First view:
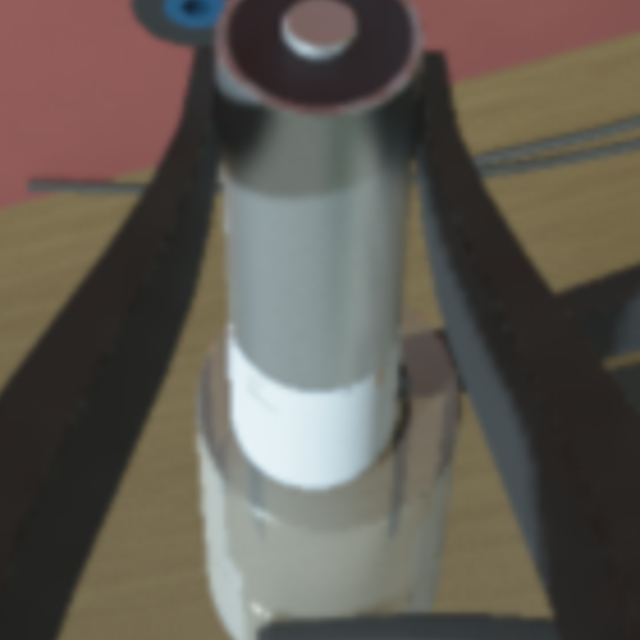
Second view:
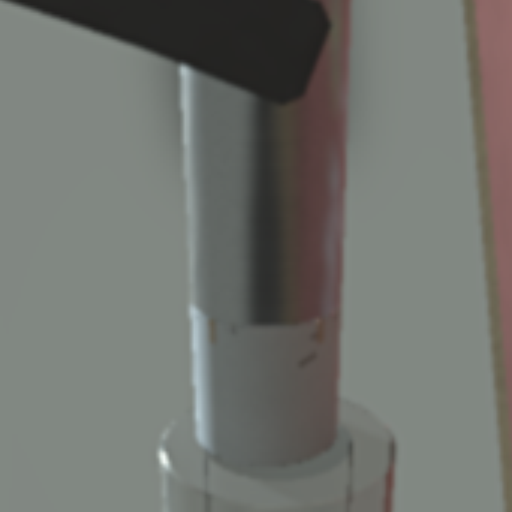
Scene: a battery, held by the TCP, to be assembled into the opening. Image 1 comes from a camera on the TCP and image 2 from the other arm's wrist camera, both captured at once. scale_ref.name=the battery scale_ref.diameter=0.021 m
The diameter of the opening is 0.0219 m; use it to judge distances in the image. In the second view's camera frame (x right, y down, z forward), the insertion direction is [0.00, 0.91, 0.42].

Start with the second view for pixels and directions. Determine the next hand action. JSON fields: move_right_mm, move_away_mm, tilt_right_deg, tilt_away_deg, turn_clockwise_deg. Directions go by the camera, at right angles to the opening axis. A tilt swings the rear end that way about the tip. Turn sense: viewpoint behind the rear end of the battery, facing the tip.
{"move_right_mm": 1.6, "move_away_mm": -1.9, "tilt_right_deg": 0, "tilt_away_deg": 0, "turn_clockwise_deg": 0}
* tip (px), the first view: (314, 405)
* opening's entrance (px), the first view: (329, 395)
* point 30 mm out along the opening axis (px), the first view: (332, 257)
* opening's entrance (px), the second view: (278, 440)
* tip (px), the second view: (267, 432)
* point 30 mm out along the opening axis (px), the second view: (278, 244)
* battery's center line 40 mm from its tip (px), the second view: (265, 164)
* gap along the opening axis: 0.3 mm
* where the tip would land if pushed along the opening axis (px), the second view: (267, 433)
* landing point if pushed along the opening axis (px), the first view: (314, 406)
